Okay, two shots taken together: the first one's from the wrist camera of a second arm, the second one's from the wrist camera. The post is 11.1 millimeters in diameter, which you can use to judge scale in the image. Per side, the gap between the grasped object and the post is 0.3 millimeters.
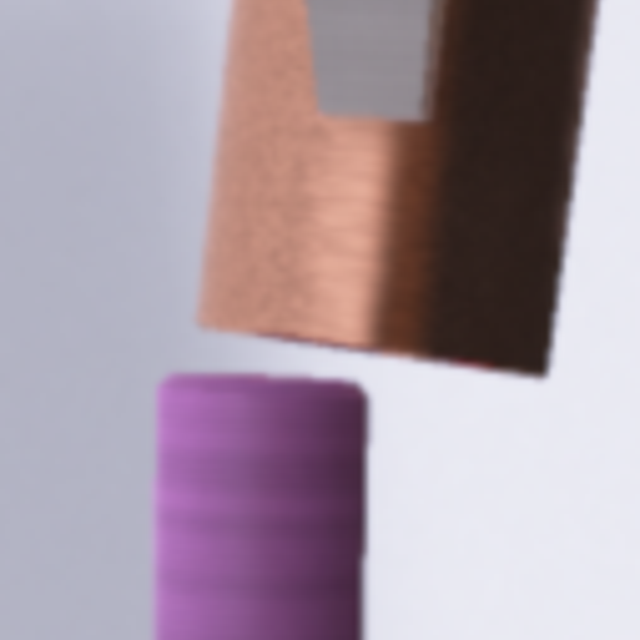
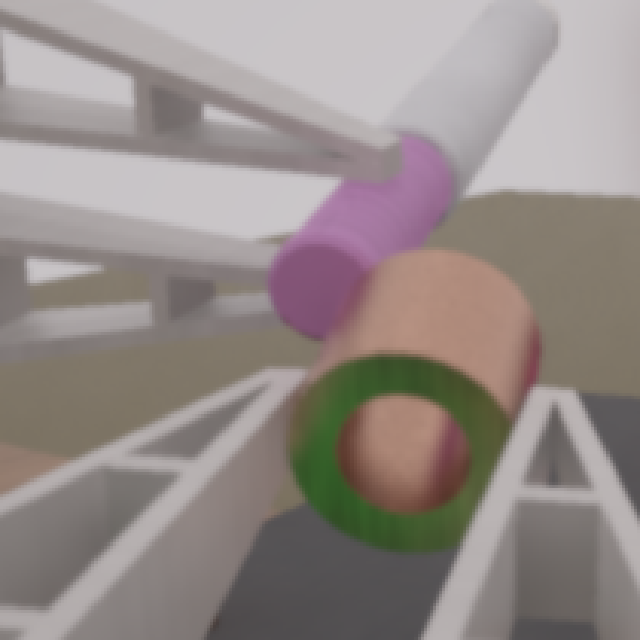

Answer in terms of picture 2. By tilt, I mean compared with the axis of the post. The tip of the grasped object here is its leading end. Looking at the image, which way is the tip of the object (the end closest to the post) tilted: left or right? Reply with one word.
left
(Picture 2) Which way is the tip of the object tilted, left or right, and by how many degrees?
Left, 2 degrees
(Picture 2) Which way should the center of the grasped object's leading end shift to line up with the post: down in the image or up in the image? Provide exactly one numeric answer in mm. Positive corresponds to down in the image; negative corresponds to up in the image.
-4.8
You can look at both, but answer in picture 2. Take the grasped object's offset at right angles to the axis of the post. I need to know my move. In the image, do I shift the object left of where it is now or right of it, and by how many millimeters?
Left of it, 11.2 mm
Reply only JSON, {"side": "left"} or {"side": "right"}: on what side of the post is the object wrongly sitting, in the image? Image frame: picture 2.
{"side": "right"}
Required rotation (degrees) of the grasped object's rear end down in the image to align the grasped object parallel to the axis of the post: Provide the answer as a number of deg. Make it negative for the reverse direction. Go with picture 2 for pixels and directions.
-6
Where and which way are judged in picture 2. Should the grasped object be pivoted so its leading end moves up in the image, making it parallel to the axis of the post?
No
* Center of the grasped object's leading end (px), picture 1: (373, 354)
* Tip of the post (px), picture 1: (263, 376)
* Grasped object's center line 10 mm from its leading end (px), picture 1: (395, 172)
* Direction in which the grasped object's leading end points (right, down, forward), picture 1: [-0.15, 0.97, 0.19]
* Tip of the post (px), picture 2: (322, 291)
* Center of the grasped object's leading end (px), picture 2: (439, 343)
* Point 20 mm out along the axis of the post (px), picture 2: (265, 366)
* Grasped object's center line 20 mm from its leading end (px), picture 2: (407, 446)
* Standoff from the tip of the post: 1.2 mm
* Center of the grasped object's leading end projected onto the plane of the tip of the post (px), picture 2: (441, 339)
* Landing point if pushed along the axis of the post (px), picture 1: (372, 375)
